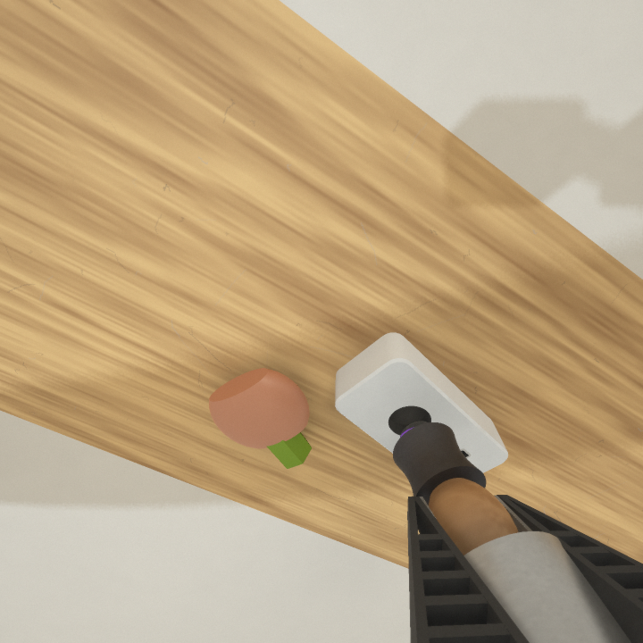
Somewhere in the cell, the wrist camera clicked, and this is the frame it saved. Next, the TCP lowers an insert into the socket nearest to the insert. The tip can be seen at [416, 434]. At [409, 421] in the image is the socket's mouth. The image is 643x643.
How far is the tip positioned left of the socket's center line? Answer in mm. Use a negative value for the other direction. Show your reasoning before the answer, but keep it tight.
Tip at [416, 434], socket at [409, 421]
Gap along the axis ≈ 10.7 mm
Pushed straight in, it lands at [411, 415]
Its miss has a component of 3.6 px right
Scale that way ≈ 2.36 px/mm
Offset = 3.6 / 2.36 = 1.5 mm
=> -1.5
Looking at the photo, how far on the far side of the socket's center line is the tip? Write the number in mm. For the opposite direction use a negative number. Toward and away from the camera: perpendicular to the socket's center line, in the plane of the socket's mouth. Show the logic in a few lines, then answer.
Tip at [416, 434], socket at [409, 421]
Gap along the axis ≈ 10.7 mm
Pushed straight in, it lands at [411, 415]
Its miss has a component of 6.2 px closer to the camera
Scale that way ≈ 1.68 px/mm
Offset = 6.2 / 1.68 = 3.7 mm
=> -3.7
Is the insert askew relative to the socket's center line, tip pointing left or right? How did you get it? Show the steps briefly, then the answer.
Tip at [416, 434]
50 mm back along its center line: [492, 564]
If it were straight, that would be at [450, 574]
The difference has a component of 43.7 px right
At about 3.75 px/mm, that's 43.7 / 3.75 = 11.7 mm
Its tail end leans asin(11.7 / 50) = 14° that way, so its tip points left
=> left
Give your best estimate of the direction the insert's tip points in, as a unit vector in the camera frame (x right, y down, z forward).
[-0.18, -0.44, 0.88]
